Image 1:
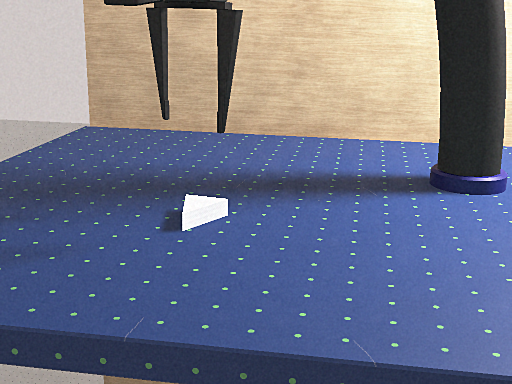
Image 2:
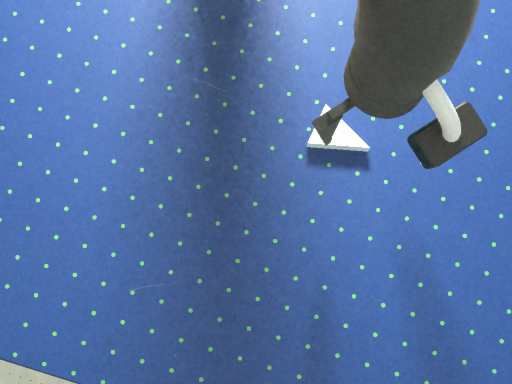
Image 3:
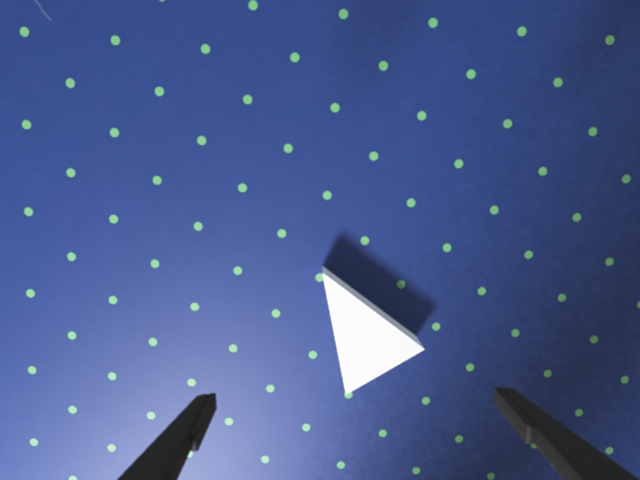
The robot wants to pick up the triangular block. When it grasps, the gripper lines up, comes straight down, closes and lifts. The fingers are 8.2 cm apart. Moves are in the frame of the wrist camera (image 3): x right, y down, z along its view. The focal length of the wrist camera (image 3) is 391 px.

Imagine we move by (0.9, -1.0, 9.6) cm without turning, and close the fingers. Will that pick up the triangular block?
Yes.

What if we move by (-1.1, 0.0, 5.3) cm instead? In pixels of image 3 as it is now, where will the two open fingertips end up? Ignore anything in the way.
(223, 350) and (413, 346)

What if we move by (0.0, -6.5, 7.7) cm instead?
(257, 204) and (424, 201)

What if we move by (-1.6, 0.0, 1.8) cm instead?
(184, 378) and (424, 373)

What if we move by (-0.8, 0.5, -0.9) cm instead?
(179, 434) and (481, 428)
